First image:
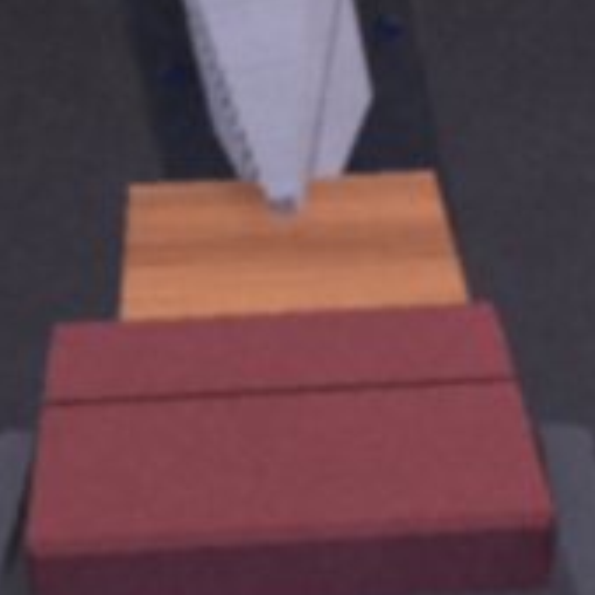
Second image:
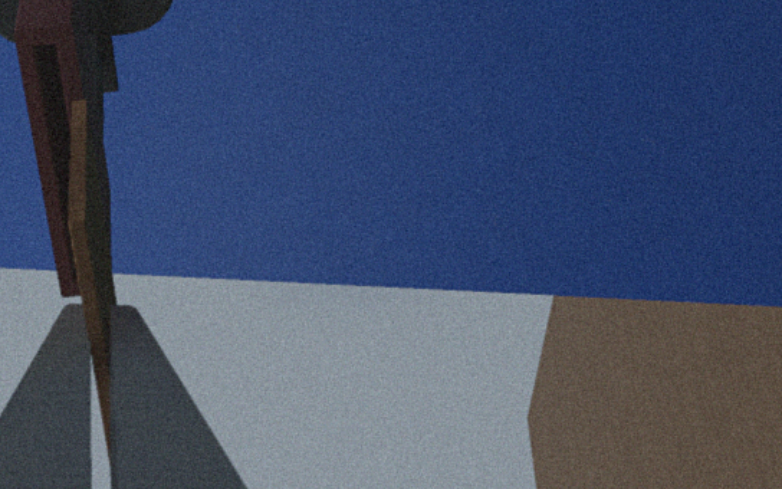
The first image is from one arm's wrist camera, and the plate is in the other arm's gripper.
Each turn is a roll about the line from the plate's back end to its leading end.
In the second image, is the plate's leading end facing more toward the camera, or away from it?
Away
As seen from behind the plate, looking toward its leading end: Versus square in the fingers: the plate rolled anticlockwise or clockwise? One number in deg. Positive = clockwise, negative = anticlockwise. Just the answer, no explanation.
-10
